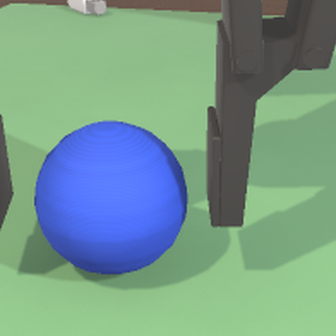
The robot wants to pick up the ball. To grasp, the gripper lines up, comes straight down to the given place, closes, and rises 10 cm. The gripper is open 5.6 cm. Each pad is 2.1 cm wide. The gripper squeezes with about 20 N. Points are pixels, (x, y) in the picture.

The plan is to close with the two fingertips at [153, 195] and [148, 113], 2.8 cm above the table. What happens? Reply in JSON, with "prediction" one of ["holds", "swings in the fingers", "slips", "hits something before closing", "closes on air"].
{"prediction": "hits something before closing"}
